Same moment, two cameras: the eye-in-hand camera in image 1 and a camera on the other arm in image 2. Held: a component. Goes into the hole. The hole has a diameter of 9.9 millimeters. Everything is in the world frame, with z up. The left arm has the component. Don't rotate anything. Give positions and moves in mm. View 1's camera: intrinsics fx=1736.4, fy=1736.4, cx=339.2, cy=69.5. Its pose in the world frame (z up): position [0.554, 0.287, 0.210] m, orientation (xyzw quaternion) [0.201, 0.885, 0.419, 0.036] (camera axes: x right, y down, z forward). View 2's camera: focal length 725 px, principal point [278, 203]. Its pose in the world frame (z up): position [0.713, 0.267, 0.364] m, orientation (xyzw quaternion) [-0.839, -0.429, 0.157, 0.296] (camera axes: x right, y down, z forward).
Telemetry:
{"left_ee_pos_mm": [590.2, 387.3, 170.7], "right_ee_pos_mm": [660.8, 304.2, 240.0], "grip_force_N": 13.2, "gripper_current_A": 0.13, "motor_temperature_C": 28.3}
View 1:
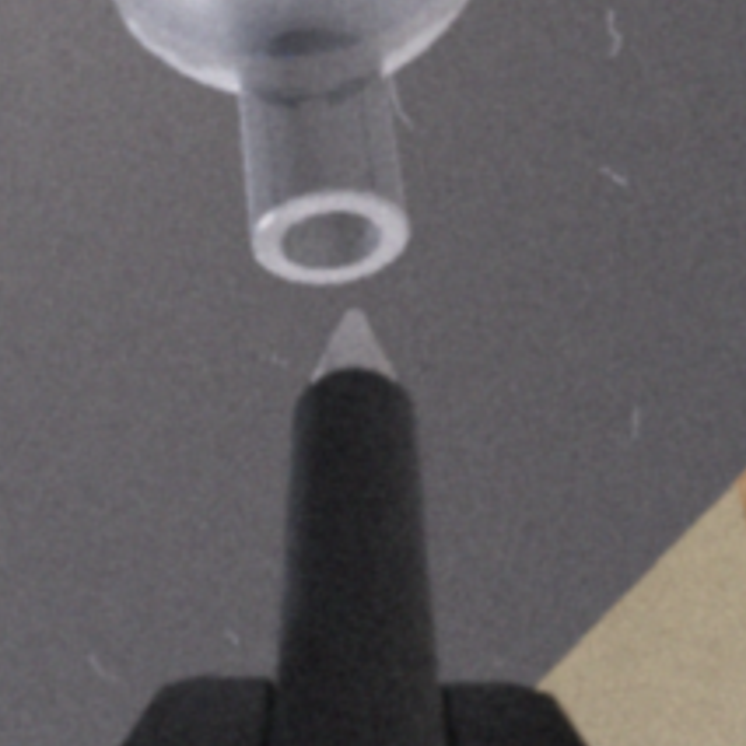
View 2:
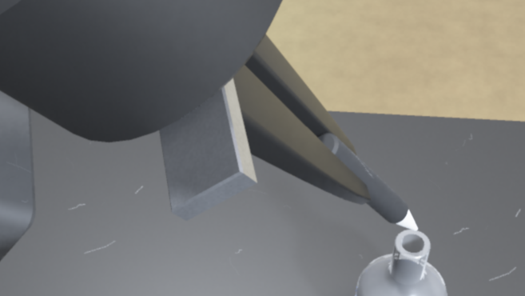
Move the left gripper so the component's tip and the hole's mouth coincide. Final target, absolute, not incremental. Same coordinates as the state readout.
[591.2, 386.4, 162.3]
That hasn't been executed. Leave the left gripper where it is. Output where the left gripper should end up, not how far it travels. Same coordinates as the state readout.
[590.2, 387.3, 170.7]
